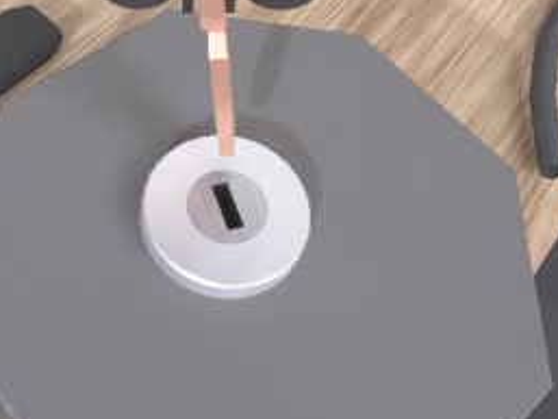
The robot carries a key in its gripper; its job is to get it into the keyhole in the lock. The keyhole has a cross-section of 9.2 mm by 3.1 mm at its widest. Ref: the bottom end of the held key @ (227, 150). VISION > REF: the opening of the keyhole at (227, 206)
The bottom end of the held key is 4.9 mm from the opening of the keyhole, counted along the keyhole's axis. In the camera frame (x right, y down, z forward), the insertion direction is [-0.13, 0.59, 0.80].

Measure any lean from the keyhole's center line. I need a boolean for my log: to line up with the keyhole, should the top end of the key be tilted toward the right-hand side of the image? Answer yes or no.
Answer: yes
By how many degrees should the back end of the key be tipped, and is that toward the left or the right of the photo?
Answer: 14°, toward the right.
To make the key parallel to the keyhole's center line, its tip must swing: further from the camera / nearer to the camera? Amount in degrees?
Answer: Further, 7°
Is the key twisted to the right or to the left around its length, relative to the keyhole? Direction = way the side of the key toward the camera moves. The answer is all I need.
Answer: Left
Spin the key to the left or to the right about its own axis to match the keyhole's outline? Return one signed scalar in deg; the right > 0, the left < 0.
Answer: +19
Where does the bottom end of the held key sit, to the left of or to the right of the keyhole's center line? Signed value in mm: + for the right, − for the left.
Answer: -2.8
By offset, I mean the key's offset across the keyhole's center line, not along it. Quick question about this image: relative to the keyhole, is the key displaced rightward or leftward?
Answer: It's displaced leftward.
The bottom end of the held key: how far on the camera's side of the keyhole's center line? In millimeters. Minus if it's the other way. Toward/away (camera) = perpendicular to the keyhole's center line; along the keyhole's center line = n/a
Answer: -8.0
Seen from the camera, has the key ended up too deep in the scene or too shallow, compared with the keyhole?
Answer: Too deep
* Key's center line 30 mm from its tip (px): (215, 22)
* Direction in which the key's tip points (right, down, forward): [0.08, 0.72, 0.69]
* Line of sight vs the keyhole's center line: 29°
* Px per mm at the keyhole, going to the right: 5.6
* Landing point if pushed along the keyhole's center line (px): (223, 164)
